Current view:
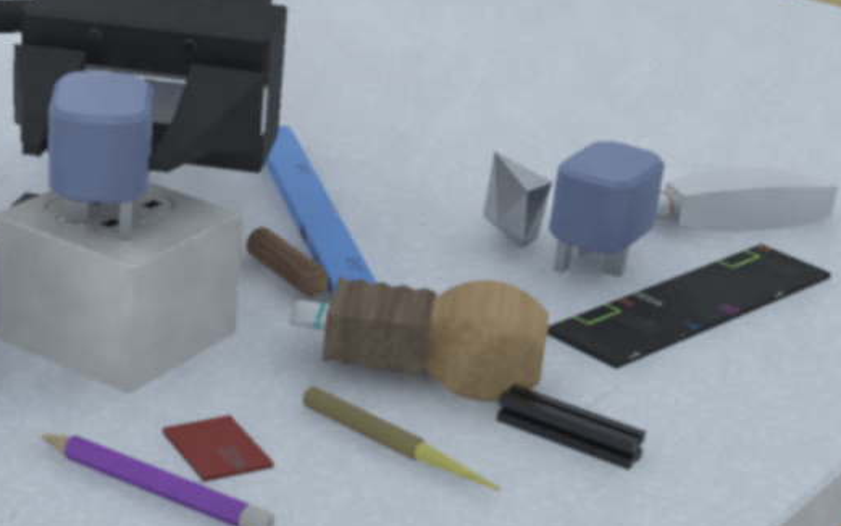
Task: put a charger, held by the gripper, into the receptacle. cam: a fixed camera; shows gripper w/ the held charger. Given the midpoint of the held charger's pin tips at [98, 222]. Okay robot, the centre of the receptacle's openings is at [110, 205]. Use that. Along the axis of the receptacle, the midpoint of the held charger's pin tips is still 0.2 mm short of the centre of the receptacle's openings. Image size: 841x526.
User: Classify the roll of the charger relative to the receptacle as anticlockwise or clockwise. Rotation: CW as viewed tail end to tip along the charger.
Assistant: Anticlockwise

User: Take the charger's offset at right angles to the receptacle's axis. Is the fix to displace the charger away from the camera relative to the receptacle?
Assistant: Yes

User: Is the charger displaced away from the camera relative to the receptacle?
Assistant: No
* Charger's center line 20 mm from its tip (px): [100, 166]
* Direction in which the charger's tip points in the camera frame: [-0.07, 0.90, 0.44]
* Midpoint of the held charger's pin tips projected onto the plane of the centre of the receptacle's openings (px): [98, 222]
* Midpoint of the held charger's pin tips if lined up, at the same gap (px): [110, 205]
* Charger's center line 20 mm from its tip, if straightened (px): [100, 166]
